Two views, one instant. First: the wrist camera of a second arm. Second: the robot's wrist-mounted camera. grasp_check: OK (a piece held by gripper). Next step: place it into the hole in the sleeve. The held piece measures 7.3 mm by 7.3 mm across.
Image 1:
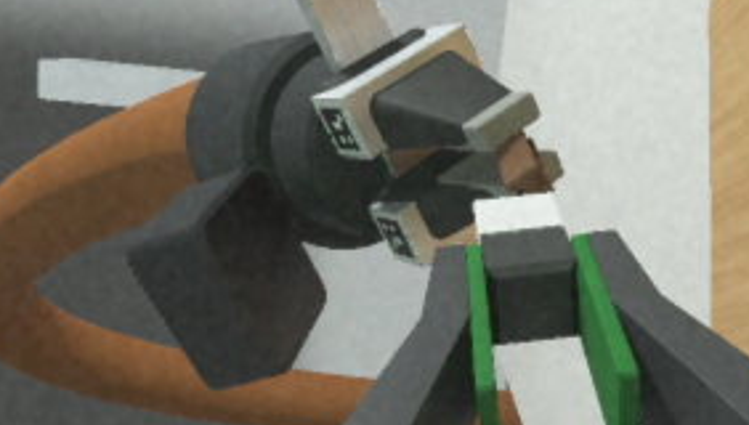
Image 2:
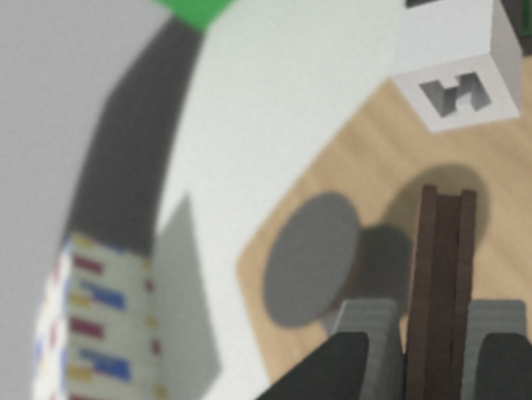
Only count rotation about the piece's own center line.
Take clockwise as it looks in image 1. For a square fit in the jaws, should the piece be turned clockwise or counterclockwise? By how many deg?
clockwise, 13.9°
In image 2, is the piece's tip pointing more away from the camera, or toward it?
away
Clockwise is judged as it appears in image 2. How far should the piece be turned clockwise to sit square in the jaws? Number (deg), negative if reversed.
-13.9
